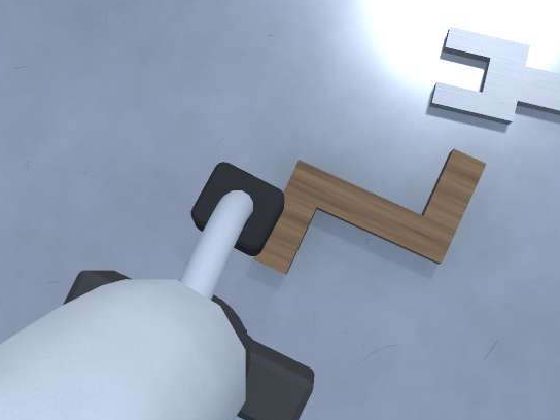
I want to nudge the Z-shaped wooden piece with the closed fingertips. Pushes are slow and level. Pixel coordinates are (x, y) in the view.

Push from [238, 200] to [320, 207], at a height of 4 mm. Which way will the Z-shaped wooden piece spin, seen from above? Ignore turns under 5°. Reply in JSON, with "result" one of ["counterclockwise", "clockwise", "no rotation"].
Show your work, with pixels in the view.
In the view, it goes mostly right.
The center of mass is at [369, 212].
The push's line passes through the center of mass.
Pushing right, through the center of mass, slides it with almost no turn.
Answer: {"result": "no rotation"}
